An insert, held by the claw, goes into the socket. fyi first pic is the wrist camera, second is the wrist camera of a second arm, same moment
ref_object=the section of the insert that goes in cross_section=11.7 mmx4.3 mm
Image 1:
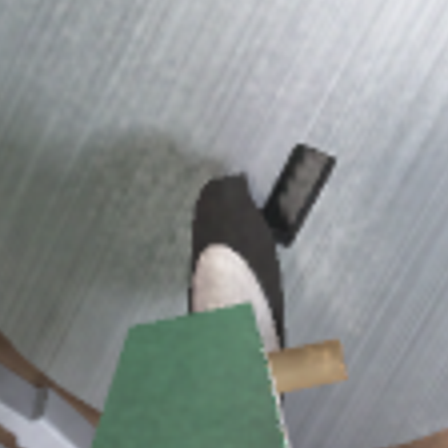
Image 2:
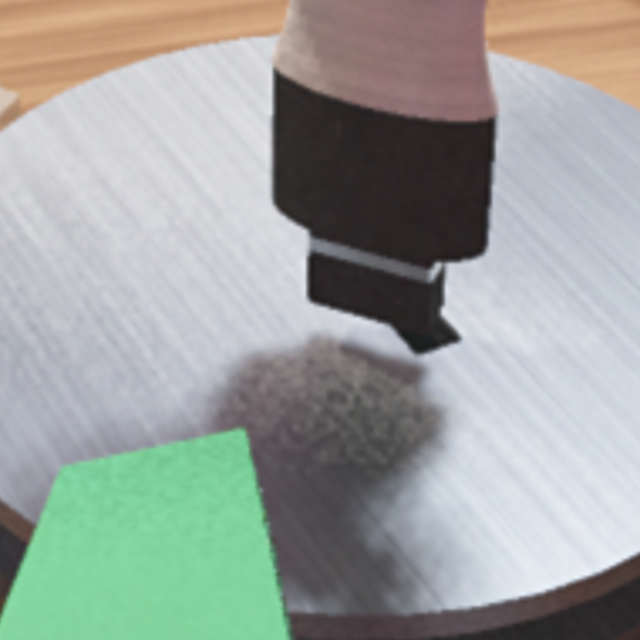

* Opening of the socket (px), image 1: (293,196)
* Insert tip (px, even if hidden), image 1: (238,220)
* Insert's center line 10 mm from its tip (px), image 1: (238,265)
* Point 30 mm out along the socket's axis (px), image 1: (302,341)
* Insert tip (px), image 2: (374,305)
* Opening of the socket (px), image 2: (405,308)
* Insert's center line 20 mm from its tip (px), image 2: (382,123)
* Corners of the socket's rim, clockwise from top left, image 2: (352,279), (394,265), (460,338), (417,354)
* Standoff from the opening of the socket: 5 mm
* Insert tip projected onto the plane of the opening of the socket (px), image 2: (373,346)
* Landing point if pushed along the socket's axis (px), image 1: (238,200)
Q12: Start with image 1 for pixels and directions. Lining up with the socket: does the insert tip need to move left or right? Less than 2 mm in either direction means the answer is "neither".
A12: Right
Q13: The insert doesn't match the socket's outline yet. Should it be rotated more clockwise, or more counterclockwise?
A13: It should be rotated more clockwise.
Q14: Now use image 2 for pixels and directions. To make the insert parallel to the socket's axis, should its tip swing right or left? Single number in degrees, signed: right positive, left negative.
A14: 0
